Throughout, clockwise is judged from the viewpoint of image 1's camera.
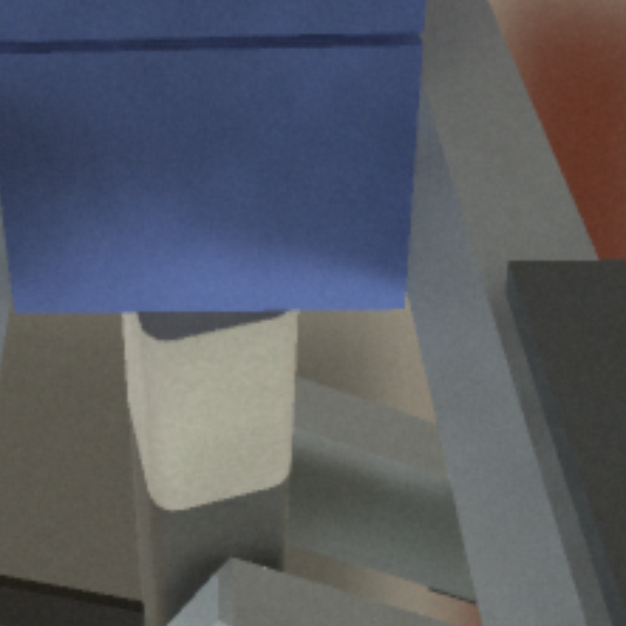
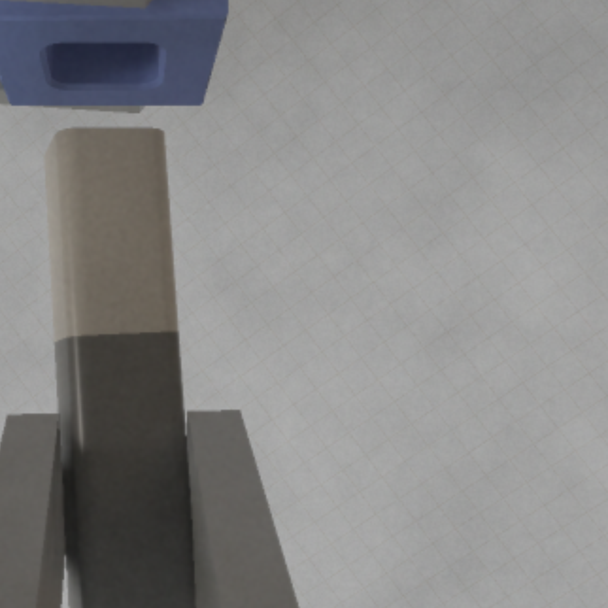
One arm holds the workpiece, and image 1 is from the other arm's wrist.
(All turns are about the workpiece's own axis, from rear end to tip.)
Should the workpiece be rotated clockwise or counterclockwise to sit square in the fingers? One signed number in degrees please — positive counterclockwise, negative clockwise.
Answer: -14
